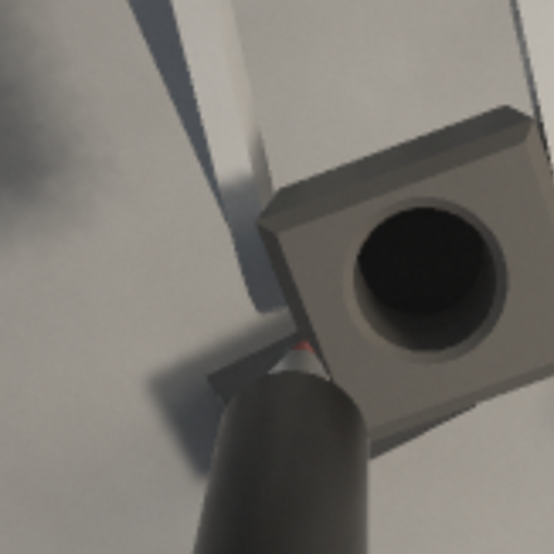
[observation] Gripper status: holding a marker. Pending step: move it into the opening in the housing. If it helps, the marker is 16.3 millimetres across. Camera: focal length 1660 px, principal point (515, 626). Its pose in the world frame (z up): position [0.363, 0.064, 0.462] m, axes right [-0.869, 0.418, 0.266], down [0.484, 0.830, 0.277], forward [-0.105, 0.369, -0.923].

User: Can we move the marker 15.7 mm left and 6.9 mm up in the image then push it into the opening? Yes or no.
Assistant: No. That move goes the wrong way. Swing the marker's rear end 9.1° up in the image, pivoting on its leading end. Move the marker 15.7 mm right and 6.9 mm up in the image. Then slide it straight in.
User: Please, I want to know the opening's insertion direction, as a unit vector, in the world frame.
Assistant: [-0.19, 0.04, -0.98]
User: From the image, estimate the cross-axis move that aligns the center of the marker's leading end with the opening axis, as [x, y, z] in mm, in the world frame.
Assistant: [-16.8, 0.4, 3.3]
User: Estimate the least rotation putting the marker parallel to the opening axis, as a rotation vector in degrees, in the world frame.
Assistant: [8, -4, -2]
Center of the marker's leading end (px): (303, 347)
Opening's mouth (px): (425, 282)
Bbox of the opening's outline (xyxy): [353, 208, 497, 353]
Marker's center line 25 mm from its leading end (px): (295, 420)
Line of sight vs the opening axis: 7.7°
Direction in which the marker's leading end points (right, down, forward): [-0.08, -0.48, 0.88]
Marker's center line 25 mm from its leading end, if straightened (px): (292, 385)
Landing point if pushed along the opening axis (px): (305, 337)
